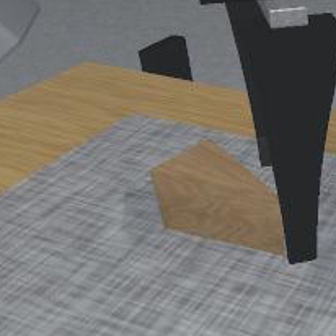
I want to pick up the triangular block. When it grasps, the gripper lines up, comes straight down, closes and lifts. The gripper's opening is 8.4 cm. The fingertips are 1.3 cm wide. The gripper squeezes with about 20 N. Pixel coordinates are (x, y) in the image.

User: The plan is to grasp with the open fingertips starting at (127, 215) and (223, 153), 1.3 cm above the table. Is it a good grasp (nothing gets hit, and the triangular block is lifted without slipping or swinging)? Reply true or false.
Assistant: false
